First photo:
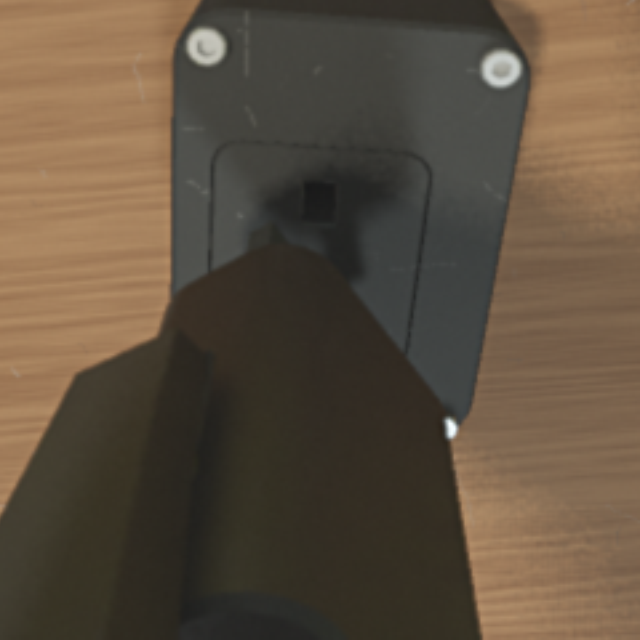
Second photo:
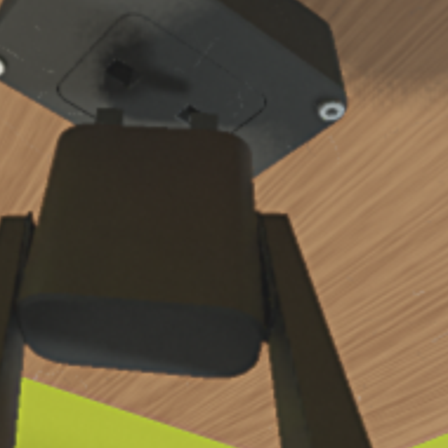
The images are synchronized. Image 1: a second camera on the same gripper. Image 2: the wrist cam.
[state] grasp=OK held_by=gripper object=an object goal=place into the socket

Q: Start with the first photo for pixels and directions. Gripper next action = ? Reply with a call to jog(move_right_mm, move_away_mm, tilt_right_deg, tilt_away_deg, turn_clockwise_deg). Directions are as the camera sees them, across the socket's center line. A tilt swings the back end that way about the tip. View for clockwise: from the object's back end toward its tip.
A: jog(0.0, 0.1, 0, -2, 37)

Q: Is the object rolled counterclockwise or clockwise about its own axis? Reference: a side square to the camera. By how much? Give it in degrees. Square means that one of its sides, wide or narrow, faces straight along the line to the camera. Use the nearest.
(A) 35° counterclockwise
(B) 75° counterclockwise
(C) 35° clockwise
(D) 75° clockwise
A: A
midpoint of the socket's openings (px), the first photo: [314, 261]
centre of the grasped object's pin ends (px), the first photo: [313, 289]
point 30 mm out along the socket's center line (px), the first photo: [307, 422]
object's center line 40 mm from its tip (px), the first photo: [300, 572]
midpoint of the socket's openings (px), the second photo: [159, 97]
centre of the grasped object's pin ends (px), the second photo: [157, 115]
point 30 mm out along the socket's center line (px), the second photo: [148, 193]
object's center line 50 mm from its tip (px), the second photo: [140, 314]
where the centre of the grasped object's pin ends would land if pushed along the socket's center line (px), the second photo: [159, 96]
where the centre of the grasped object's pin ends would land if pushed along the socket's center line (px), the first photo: [314, 261]
